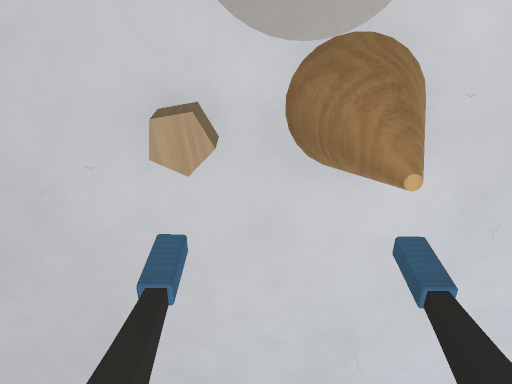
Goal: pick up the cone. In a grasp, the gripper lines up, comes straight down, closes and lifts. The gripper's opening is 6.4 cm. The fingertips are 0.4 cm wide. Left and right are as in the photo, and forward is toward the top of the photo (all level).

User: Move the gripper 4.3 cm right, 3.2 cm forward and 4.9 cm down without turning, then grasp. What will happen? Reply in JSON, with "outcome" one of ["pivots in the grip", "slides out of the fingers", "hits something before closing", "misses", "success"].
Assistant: {"outcome": "misses"}

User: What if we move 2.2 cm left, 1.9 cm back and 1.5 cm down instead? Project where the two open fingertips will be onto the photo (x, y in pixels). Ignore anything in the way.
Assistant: (138, 261) and (312, 263)

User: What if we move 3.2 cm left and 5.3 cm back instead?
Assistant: (112, 360) and (283, 362)
